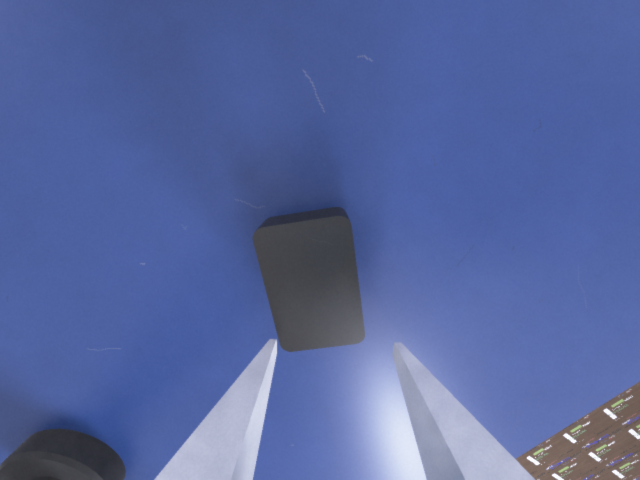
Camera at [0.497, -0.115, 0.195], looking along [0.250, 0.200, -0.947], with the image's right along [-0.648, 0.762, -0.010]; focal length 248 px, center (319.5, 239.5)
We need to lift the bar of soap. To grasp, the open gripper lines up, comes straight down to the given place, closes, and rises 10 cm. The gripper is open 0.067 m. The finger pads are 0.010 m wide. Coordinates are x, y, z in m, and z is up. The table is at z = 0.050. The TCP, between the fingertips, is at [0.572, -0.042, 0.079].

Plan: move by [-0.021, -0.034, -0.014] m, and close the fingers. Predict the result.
It's held firmly, and lifts cleanly.

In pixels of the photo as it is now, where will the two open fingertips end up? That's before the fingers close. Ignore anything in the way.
[256, 273] and [371, 276]

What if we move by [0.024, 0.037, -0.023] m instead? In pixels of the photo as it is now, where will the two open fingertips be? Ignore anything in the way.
[303, 369] and [396, 372]

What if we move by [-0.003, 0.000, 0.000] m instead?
[279, 342] and [396, 345]

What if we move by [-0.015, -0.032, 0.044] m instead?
[212, 359] and [394, 364]

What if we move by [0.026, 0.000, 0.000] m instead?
[250, 371] and [362, 374]

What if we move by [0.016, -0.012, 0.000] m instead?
[243, 350] and [358, 353]
